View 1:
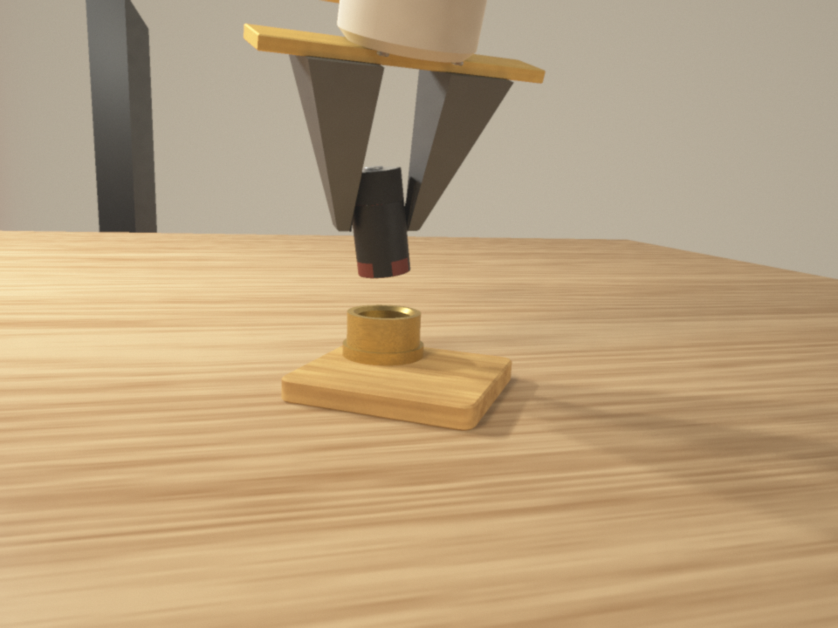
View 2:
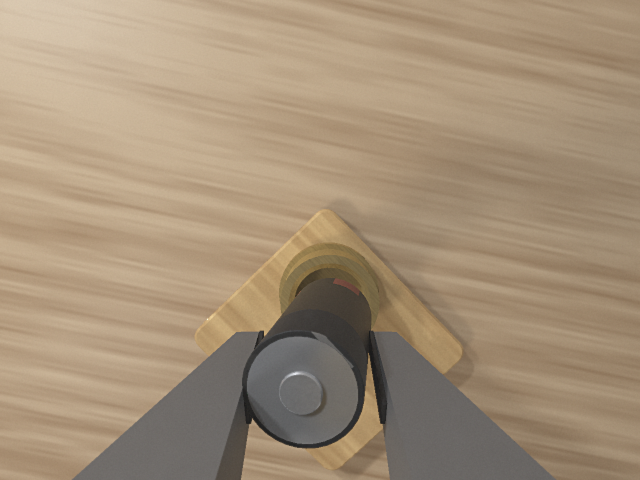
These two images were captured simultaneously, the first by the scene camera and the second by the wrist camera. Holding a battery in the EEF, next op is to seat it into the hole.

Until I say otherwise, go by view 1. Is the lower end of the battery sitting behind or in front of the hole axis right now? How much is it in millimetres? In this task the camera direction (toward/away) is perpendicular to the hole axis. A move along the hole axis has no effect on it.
1 mm behind
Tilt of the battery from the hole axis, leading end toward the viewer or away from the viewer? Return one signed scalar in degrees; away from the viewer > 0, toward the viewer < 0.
4
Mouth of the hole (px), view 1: [384, 311]
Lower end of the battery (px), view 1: [384, 272]
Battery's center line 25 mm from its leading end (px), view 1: [379, 222]
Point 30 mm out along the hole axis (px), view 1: [385, 251]
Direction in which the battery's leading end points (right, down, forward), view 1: [0.09, 0.95, 0.28]
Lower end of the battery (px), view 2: [331, 316]
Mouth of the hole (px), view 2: [329, 303]
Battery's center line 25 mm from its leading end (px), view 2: [319, 345]
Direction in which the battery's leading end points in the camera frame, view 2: [0.15, -0.13, 0.98]
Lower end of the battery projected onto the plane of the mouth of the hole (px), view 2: [329, 301]
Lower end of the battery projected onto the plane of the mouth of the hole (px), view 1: [383, 311]
